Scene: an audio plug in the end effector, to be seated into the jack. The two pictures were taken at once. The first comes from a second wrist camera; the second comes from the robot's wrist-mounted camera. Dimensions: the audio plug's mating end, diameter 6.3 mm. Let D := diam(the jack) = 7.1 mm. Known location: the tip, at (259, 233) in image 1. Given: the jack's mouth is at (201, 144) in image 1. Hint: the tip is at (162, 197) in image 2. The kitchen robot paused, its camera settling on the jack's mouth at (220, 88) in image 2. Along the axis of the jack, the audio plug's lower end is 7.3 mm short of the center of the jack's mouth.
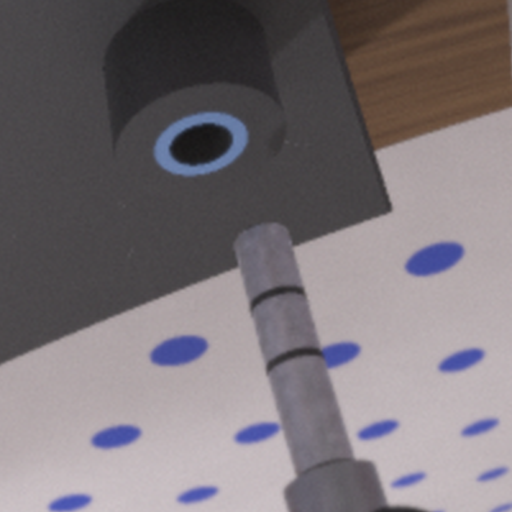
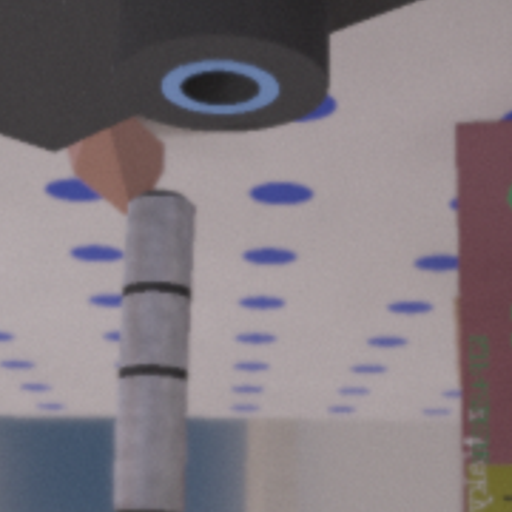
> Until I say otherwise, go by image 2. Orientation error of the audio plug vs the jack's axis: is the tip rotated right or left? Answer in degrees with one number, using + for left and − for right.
-0.6

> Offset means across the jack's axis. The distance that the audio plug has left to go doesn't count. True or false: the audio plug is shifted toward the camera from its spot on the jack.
False

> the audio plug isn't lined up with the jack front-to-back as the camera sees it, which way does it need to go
forward, toward the camera

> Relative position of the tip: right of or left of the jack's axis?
left

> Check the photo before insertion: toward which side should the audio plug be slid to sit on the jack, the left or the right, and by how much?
The right, 4.7 mm
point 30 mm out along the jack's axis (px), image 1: (258, 390)
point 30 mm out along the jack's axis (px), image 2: (208, 424)
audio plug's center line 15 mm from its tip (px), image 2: (153, 355)
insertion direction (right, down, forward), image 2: [-0.01, -1.00, 0.10]
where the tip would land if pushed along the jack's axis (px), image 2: (166, 127)
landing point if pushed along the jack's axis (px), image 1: (247, 182)
